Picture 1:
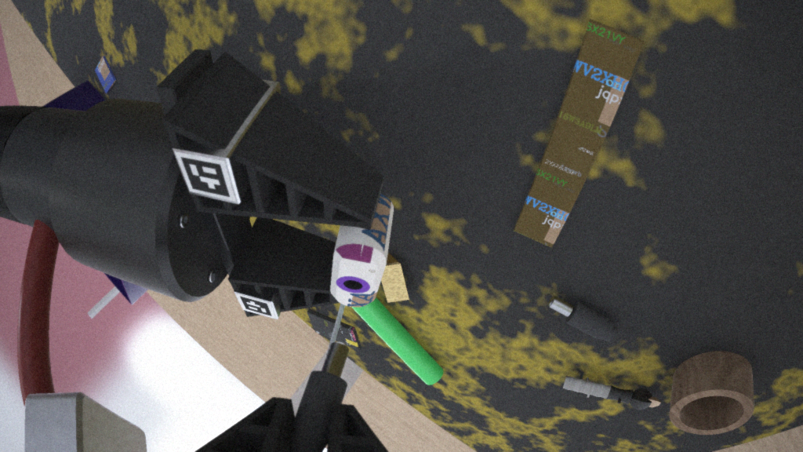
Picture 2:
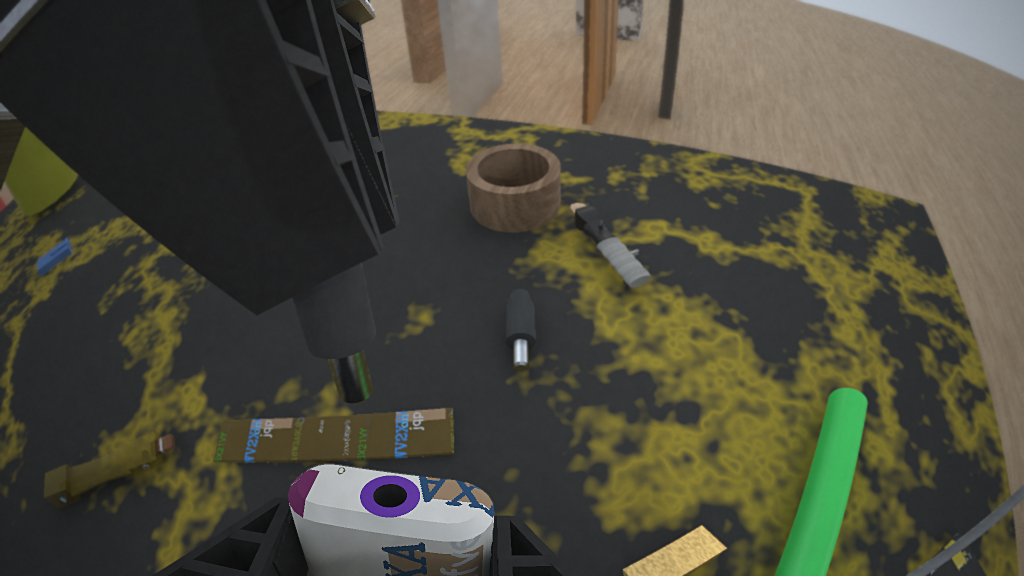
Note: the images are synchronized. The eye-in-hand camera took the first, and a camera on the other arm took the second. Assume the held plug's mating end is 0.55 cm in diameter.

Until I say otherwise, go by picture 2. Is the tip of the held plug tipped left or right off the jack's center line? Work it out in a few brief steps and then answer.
Tip at (357, 395)
10 mm back along its center line: (342, 343)
If it were straight, that would be at (352, 338)
The difference has a component of 9.6 px left
At about 6.77 px/mm, that's 9.6 / 6.77 = 1.4 mm
Its back end leans asin(1.4 / 10) = 8° that way, so its tip points right
Answer: right
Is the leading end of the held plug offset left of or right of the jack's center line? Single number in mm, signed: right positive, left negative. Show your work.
Tip at (357, 395), jack at (390, 495)
Gap along the axis ≈ 21.7 mm
Pushed straight in, it lands at (369, 494)
Its miss has a component of 20.6 px left
Scale that way ≈ 5.54 px/mm
Offset = 20.6 / 5.54 = 3.7 mm
Answer: -3.7
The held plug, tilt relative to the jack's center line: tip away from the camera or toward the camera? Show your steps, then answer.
If it were straight, the held plug would be seen about 57° from end-on
It's seen about 51° from end-on
Its back end leans 57 - 51 = 6° toward the camera, so its tip points away from the camera
Answer: away
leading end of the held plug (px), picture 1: (340, 345)
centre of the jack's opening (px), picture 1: (353, 284)
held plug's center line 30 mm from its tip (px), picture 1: (307, 444)
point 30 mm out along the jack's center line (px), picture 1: (337, 376)
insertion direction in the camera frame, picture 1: [0.09, -0.80, 0.59]
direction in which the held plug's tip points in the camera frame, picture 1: [0.21, -0.70, 0.68]
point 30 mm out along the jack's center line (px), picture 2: (377, 349)
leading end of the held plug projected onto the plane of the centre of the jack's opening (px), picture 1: (352, 279)
